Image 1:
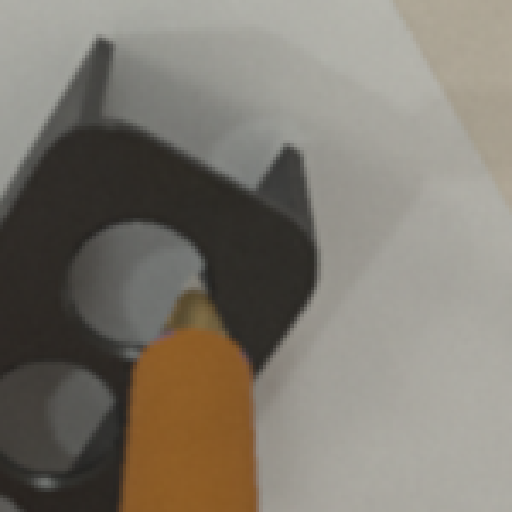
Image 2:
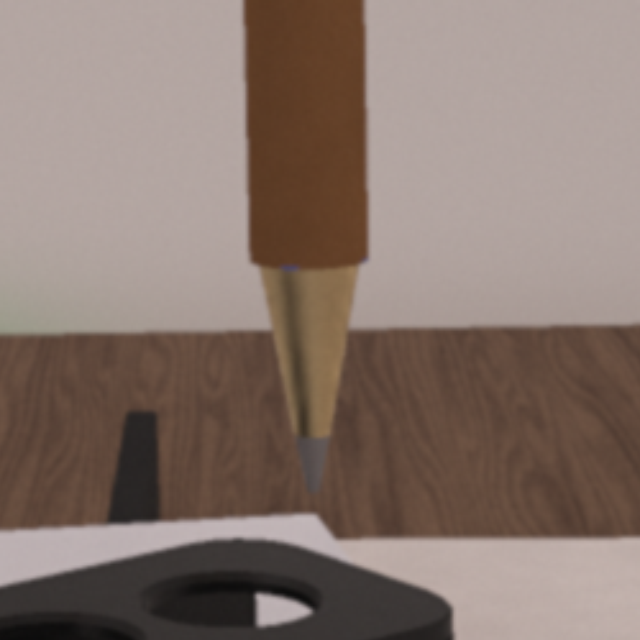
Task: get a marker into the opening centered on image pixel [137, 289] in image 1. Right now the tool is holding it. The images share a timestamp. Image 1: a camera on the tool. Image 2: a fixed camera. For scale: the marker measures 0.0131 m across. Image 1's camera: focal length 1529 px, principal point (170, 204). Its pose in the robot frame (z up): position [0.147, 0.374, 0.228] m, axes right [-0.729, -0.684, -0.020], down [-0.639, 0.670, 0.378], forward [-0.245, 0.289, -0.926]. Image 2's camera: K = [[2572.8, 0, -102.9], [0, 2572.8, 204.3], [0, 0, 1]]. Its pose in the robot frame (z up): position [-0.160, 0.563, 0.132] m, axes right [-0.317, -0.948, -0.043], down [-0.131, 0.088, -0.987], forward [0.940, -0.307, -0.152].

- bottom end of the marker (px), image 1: (194, 279)
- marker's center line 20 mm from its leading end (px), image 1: (192, 354)
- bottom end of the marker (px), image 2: (313, 491)
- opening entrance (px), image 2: (230, 598)
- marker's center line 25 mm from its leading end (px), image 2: (309, 271)
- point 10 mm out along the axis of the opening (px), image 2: (227, 511)
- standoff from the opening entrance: 11.3 mm
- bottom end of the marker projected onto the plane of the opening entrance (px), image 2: (315, 588)
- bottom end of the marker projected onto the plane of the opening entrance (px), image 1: (194, 243)

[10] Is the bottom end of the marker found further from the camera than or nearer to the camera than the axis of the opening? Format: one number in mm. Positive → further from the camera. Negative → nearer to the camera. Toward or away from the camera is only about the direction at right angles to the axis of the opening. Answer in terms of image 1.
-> -7.2

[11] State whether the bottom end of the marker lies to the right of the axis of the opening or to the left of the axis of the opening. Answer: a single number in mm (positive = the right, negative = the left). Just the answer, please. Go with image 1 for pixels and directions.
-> +7.2

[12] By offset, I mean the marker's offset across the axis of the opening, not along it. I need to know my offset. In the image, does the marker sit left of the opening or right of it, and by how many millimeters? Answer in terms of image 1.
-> Right of it, 7.2 mm
